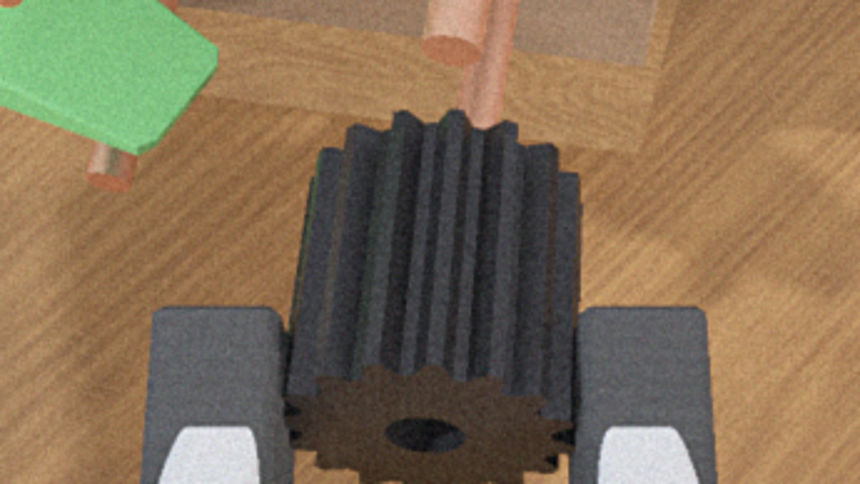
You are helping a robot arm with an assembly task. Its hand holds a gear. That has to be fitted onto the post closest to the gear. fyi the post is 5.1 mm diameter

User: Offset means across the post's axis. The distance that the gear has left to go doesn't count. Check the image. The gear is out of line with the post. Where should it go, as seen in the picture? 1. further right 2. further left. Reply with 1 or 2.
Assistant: 2

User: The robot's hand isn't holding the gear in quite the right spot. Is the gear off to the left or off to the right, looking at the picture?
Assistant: It's off to the right.

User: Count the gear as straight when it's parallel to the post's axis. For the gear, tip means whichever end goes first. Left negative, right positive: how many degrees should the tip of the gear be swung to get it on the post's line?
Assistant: 4°

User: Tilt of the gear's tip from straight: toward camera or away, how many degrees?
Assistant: Away, 12°

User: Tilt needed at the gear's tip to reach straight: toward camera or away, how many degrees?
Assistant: Toward, 12°

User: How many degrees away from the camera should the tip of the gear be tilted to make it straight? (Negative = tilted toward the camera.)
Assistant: -12°

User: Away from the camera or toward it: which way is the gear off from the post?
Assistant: away
